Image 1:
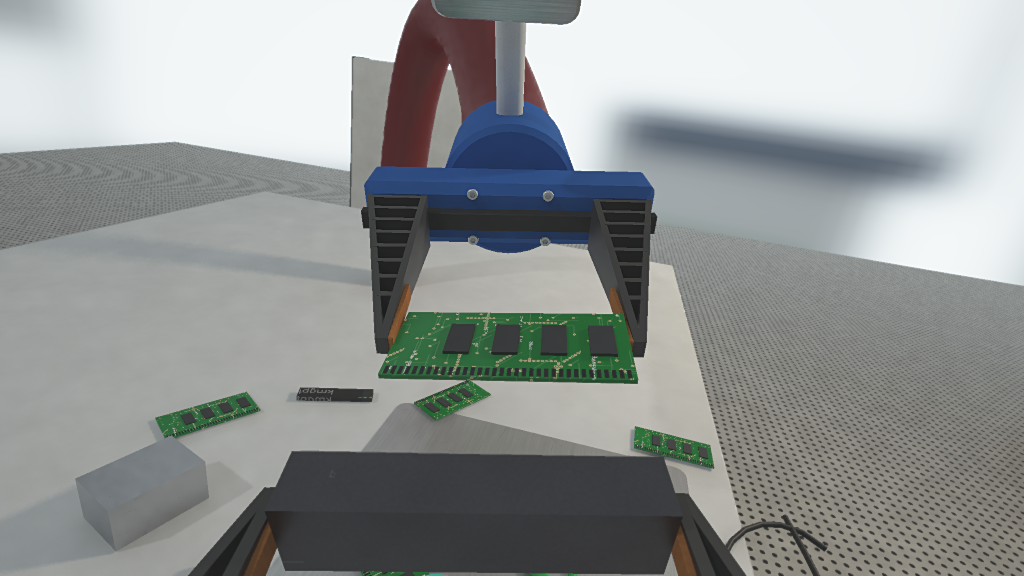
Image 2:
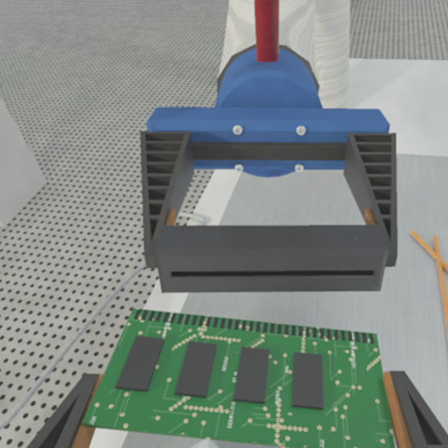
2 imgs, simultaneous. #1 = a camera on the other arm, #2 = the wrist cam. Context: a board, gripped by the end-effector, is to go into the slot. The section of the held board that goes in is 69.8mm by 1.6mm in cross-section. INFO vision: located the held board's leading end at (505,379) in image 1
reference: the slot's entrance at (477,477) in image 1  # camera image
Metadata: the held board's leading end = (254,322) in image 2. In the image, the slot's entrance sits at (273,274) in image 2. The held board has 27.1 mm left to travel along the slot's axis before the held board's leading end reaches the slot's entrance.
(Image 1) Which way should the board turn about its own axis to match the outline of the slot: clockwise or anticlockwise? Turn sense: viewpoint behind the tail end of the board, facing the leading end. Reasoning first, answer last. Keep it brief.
Across its leading end, its midline runs from (382,376) to (632,381)
Matched to the slot, that would run from (381,369) to (631,389)
So it's rolled about 4° clockwise
Final answer: anticlockwise

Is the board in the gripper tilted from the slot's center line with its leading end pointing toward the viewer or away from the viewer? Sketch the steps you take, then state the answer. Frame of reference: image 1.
Leading end at (505,379)
30 mm back along its center line: (513,320)
If it were straight, that would be at (505,316)
The difference has a component of 3.9 px away from the viewer
At about 2.6 px/mm, that's 3.9 / 2.6 = 1.5 mm
Its tail end leans asin(1.5 / 30) = 3° that way, so its leading end points toward the viewer
Final answer: toward

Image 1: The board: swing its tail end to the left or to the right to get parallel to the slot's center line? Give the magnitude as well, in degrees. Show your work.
Leading end at (505,379)
30 mm back along its center line: (513,320)
If it were straight, that would be at (505,316)
The difference has a component of 8.2 px to the right
At about 3.14 px/mm, that's 8.2 / 3.14 = 2.6 mm
Its tail end leans asin(2.6 / 30) = 5° that way, so its leading end points to the left
Final answer: left, 5°

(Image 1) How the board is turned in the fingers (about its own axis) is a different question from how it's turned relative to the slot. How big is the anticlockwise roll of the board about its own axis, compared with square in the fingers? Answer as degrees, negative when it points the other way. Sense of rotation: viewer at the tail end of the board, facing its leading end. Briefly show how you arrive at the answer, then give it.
Across its leading end, its midline runs from (382,376) to (632,381)
Square in the fingers, that would run from (381,370) to (632,387)
So it's rolled about 3° clockwise
Final answer: -3

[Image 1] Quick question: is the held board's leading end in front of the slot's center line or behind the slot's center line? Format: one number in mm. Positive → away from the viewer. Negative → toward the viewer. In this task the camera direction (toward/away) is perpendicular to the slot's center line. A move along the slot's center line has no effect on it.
-5.6

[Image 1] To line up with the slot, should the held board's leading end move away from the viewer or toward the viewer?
away

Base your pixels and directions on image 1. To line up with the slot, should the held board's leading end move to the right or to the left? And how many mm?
left, 5.9 mm

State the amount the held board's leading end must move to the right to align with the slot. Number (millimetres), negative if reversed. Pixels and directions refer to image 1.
-5.9

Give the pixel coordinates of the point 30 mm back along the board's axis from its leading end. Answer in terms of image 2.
(241,425)

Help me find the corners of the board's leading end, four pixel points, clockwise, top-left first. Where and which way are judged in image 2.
(138,308), (371,332), (370,336), (138,312)

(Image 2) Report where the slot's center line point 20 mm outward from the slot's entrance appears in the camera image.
(275,317)

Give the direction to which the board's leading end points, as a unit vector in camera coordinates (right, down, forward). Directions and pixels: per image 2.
[0.05, -0.56, 0.82]

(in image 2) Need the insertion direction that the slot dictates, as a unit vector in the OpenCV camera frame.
[-0.03, -0.52, 0.85]

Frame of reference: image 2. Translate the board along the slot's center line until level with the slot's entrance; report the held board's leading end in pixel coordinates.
(256,261)

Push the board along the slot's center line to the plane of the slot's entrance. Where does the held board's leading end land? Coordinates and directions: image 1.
(504,461)

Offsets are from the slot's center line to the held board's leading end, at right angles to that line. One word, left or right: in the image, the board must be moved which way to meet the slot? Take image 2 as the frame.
right
